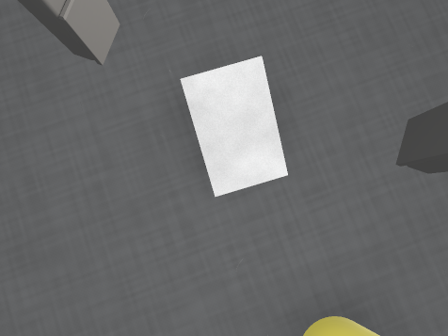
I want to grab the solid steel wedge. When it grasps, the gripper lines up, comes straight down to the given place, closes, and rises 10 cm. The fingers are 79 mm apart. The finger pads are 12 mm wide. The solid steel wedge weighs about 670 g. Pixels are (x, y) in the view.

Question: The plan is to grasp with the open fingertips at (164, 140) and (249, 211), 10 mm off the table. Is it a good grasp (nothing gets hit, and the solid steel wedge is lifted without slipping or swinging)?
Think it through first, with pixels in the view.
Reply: Way in: clear.
The fingers overlap it by 3 mm from their tips.
They meet a corner or a slope.
That's too steep for friction to hold.
Answer: No.
